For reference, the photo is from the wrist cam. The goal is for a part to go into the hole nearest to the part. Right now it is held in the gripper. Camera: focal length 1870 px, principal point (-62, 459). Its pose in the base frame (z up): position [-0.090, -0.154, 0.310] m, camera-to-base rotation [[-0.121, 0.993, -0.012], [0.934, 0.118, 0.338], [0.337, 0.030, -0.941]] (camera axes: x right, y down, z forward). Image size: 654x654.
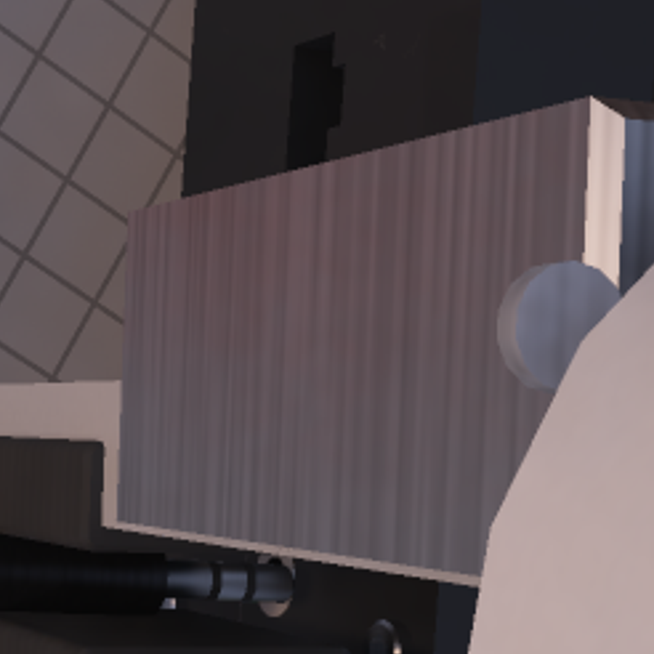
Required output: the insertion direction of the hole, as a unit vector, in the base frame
[-0.05, 1.00, 0.00]
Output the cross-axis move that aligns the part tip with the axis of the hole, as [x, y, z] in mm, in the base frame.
[0.0, 0.0, -6.3]
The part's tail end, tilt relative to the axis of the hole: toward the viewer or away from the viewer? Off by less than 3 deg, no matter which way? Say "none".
none
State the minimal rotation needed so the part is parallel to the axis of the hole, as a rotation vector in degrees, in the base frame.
[0, 0, 0]
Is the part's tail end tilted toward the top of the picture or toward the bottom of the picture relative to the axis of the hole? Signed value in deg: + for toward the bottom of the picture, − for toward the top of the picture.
0
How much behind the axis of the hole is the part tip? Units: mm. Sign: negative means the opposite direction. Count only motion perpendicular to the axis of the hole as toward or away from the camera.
-6.2
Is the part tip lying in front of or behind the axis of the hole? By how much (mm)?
6.2 mm in front
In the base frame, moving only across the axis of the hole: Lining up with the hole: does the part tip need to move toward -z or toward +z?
-z
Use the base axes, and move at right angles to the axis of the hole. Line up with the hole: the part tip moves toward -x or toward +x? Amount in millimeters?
0.0 mm
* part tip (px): (287, 584)
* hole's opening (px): (274, 578)
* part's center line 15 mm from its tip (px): (139, 576)
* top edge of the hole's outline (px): (275, 556)
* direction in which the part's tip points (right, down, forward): [0.94, 0.07, 0.34]
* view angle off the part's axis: 59 deg
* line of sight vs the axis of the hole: 60 deg
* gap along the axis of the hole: 2.3 mm
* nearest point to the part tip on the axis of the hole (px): (254, 577)
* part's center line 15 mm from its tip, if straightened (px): (139, 576)
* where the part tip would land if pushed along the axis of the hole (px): (309, 585)
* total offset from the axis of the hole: 6.3 mm
